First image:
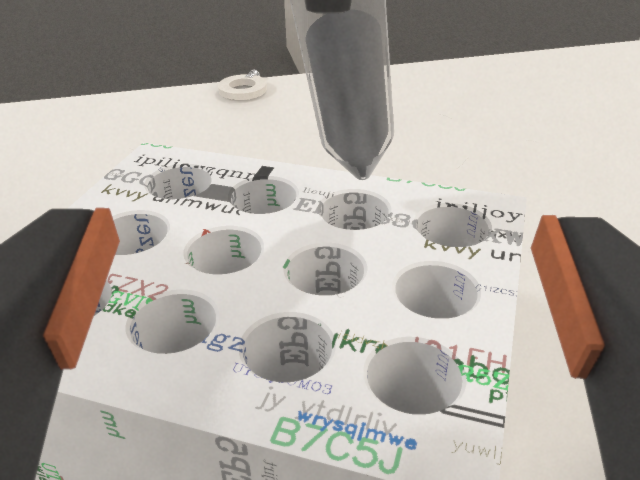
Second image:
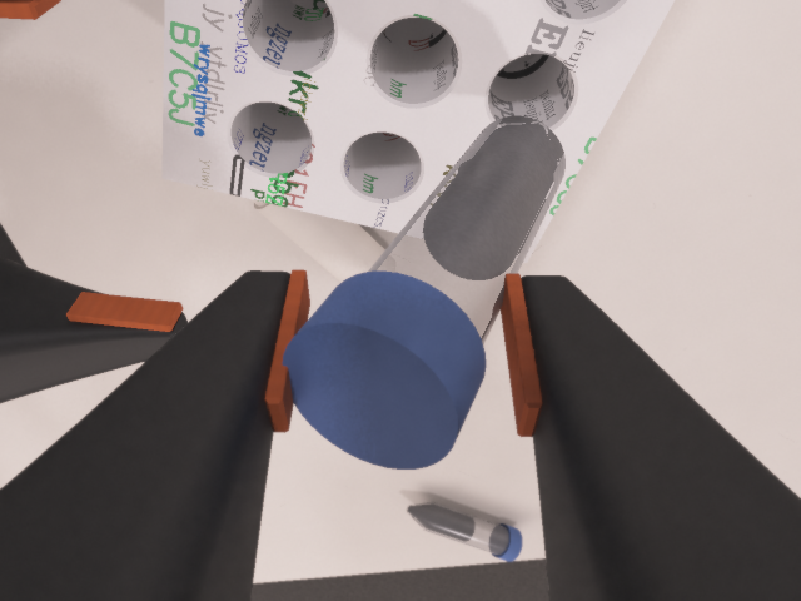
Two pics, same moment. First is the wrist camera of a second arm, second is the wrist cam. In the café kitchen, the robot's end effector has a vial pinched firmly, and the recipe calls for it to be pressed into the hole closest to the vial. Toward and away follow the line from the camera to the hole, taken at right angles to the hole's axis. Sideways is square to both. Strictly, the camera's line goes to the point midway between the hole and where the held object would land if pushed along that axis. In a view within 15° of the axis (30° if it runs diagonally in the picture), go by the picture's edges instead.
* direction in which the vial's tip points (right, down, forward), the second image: [0.39, -0.56, 0.73]
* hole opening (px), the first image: x=354, y=208
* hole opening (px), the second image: x=531, y=97
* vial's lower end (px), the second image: x=537, y=131
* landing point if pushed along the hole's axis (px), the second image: x=530, y=106
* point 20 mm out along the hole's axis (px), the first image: x=355, y=148
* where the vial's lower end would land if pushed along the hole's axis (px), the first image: x=361, y=208
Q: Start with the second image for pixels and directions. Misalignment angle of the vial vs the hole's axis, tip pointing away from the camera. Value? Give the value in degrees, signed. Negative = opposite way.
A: +15
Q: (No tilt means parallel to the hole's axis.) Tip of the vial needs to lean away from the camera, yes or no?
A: No
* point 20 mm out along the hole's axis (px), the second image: x=543, y=141
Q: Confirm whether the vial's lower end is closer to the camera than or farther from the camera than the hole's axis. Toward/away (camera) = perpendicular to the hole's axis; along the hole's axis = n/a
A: farther
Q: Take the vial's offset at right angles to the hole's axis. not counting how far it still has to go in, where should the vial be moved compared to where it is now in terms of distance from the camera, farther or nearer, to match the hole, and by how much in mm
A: nearer, 2 mm
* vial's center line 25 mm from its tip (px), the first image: x=354, y=113
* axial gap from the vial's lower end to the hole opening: 12 mm
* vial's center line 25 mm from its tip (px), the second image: x=508, y=177
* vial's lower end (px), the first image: x=362, y=173
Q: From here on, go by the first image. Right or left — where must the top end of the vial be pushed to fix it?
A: It must be pushed to the right.
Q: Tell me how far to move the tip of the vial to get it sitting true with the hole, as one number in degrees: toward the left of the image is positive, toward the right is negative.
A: 6°
